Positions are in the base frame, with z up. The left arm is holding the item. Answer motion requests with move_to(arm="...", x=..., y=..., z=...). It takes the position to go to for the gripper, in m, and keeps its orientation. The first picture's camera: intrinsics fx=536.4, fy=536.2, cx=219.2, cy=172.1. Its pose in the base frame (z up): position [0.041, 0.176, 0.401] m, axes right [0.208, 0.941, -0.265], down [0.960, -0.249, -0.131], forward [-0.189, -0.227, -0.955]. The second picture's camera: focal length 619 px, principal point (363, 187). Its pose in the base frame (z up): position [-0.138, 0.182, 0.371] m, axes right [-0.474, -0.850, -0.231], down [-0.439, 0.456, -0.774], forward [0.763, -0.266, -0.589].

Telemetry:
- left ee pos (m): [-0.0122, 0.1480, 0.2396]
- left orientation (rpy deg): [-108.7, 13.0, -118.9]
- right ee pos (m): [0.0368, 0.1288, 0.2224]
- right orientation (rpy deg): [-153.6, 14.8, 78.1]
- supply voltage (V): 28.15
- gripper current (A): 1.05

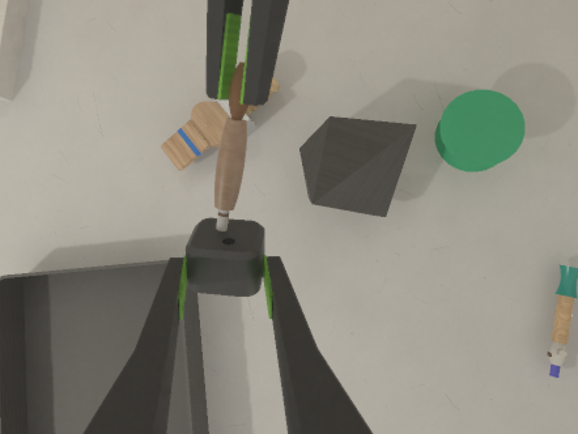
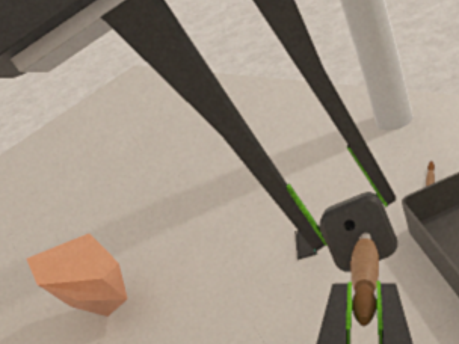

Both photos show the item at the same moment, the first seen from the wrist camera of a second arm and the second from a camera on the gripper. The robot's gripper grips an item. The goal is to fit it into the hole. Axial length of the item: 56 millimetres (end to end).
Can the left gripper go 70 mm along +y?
move_to(arm="left", x=-0.0122, y=0.2180, z=0.2396)
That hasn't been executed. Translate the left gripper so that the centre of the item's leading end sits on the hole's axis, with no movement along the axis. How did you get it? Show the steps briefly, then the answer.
Now at [-0.0122, 0.1480, 0.2396]
Move by [0.0044, 0.0030, 0.0051]
x: -0.0122 + 0.0044 = -0.0078
y: 0.1480 + 0.0030 = 0.1510
z: 0.2396 + 0.0051 = 0.2447
So: move_to(arm="left", x=-0.0078, y=0.1510, z=0.2447)
